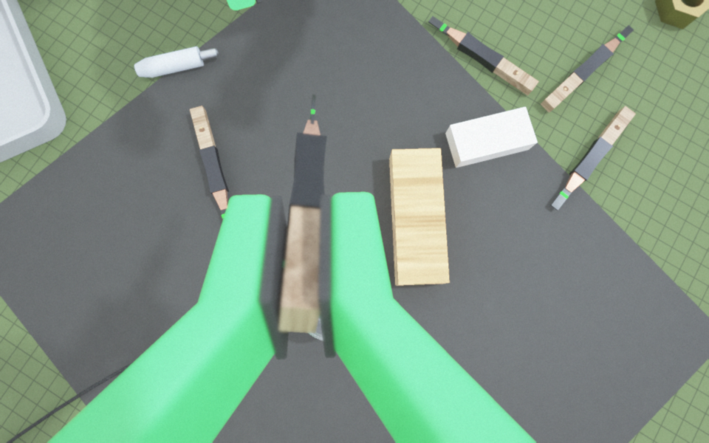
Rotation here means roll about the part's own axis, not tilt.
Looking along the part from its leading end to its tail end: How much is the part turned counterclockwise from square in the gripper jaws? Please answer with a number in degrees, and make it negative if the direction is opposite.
10
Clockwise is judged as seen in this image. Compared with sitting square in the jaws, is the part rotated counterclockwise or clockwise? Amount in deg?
10° clockwise
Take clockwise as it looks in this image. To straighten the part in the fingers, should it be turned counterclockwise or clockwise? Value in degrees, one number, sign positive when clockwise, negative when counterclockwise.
-10
